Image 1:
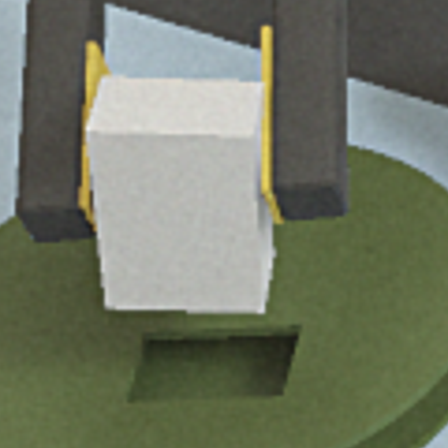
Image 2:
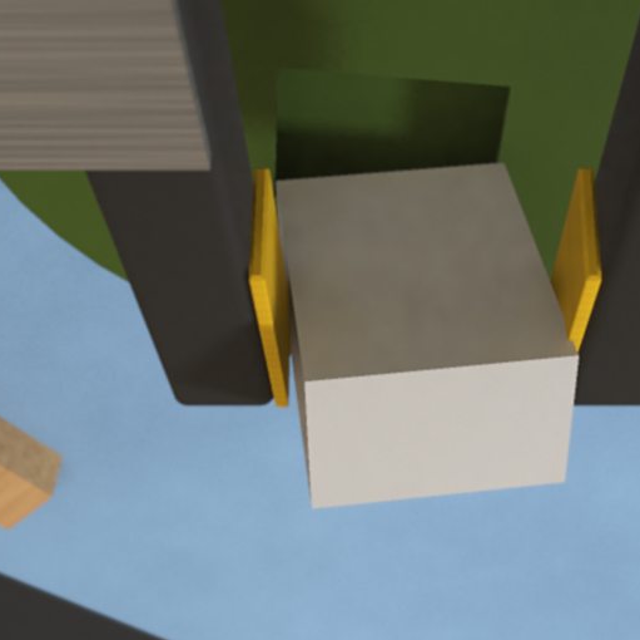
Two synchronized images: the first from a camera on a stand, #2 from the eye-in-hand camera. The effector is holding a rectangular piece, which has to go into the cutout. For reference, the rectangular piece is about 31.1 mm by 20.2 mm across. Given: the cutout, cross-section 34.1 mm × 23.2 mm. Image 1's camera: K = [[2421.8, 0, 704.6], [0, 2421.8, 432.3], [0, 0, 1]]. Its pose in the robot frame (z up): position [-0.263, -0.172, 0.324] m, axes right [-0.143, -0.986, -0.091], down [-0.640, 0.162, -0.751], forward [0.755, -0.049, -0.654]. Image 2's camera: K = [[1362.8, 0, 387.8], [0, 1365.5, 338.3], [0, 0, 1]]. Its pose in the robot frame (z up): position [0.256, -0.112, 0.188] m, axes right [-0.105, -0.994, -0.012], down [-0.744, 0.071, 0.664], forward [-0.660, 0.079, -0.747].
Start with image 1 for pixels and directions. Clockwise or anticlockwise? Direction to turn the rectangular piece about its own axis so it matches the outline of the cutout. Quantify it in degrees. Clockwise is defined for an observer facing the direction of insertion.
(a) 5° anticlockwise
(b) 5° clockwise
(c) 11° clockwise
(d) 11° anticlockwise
b
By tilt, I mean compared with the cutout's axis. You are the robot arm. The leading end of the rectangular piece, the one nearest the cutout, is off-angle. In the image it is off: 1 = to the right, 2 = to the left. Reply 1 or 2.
2
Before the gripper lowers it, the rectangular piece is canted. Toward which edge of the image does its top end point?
Right
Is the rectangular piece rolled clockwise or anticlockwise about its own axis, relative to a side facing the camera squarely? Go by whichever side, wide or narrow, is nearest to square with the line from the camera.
Clockwise
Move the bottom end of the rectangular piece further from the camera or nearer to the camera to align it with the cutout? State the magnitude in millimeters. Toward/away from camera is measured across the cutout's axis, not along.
Further, 0.6 mm
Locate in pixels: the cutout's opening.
[212, 363]
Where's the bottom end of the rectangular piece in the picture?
[191, 281]
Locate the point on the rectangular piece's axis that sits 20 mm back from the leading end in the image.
[184, 198]
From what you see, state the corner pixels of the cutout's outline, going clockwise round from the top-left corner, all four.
[145, 331], [302, 325], [282, 396], [120, 402]
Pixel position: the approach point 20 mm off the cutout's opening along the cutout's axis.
[190, 287]
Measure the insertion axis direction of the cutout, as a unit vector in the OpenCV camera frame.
[0.09, 0.75, 0.65]
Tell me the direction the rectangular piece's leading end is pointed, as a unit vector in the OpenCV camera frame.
[-0.06, 0.78, 0.62]
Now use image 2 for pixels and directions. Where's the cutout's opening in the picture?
[388, 143]
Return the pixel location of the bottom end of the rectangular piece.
[391, 233]
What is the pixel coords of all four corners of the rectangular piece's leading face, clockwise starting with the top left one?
[275, 181], [503, 162], [496, 281], [283, 300]
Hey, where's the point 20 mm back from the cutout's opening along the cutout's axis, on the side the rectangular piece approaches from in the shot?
[386, 223]
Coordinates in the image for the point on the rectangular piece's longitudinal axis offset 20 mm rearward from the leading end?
[413, 322]
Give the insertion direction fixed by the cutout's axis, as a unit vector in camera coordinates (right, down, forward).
[0.01, -0.66, 0.75]
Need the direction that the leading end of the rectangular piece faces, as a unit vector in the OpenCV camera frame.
[-0.14, -0.63, 0.77]
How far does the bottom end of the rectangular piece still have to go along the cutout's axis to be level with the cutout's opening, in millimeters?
21.8 mm
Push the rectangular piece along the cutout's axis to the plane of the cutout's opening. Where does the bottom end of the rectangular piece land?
[392, 146]
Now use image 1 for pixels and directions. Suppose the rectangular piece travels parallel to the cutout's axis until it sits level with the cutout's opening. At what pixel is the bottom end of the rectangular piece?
[215, 364]
